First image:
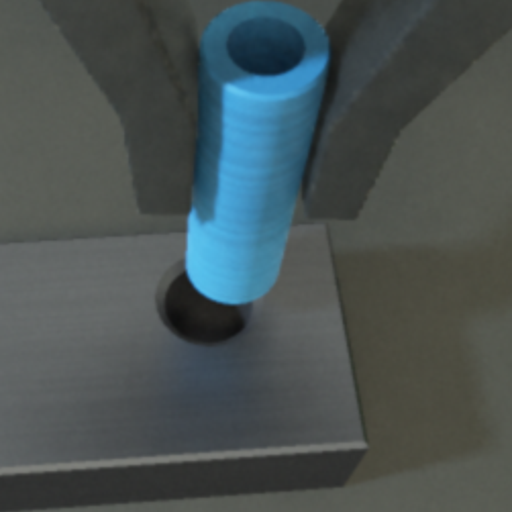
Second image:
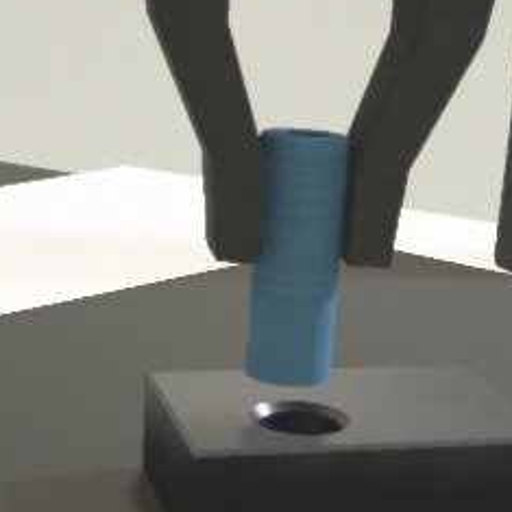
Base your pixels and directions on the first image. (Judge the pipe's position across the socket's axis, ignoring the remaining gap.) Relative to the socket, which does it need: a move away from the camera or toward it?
toward
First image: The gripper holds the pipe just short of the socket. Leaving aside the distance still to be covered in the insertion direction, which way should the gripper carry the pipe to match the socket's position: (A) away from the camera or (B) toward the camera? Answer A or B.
B
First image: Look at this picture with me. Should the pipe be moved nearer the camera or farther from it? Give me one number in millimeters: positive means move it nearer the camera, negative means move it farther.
+2.0 mm
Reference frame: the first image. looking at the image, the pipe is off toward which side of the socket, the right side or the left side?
the right side
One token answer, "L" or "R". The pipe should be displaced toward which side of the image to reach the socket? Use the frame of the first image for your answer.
L
